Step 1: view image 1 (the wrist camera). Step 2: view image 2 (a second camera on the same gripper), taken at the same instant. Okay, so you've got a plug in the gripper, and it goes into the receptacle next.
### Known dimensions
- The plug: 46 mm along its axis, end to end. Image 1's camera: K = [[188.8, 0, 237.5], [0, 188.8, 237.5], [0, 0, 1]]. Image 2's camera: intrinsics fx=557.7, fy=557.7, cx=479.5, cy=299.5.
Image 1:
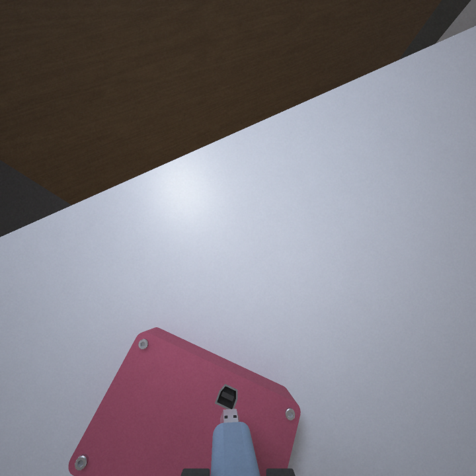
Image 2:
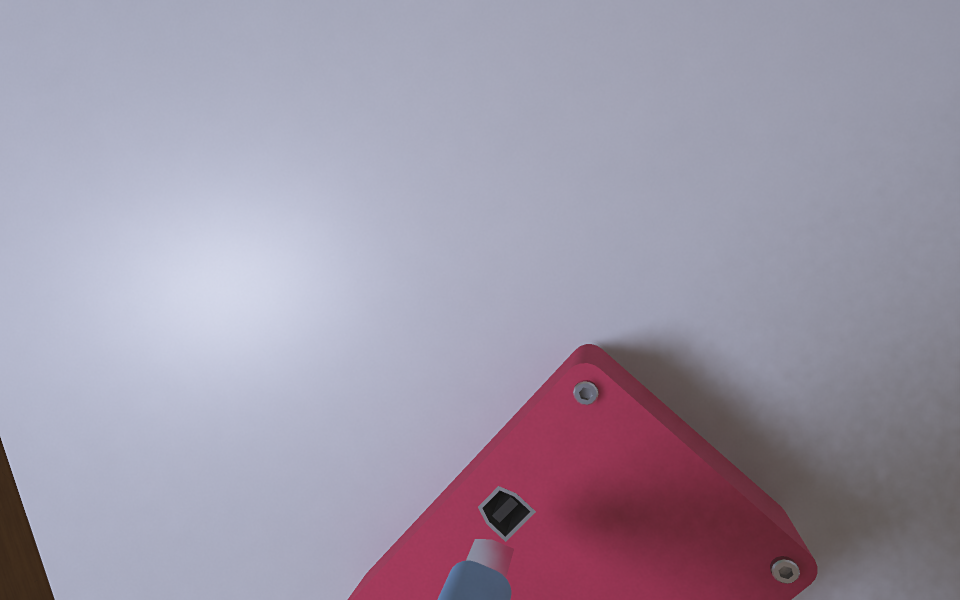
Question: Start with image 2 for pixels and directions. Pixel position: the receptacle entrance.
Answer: [504, 511]
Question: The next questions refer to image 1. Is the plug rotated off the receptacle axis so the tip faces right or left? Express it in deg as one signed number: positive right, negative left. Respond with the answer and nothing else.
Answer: -1
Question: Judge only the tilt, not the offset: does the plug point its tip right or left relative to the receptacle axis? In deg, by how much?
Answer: left, 1 deg
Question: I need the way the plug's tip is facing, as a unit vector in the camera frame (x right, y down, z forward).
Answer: [-0.09, 0.31, 0.95]
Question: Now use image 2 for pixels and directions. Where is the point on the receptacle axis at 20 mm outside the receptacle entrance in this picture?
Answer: [483, 565]
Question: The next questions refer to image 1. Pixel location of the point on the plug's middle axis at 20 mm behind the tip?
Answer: [232, 457]
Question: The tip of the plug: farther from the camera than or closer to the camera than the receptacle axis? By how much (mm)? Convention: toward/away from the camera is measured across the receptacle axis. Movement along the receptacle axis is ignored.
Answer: farther, 0.6 mm
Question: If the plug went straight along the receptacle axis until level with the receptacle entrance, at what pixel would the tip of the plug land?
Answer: [228, 398]
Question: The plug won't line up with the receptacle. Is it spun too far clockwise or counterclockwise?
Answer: It's spun 23° too far counterclockwise.
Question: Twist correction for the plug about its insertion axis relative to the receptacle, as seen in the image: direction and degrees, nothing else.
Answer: clockwise 23°
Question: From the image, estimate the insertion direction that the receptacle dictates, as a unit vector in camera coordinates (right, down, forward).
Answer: [-0.07, 0.32, 0.95]
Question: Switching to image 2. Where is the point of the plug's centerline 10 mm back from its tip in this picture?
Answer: [477, 592]
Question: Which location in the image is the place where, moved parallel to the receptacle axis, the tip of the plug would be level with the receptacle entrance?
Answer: [507, 510]
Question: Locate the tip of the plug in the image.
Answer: [489, 559]
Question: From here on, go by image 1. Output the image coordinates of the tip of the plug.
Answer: [229, 419]
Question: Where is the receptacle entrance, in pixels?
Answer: [227, 397]
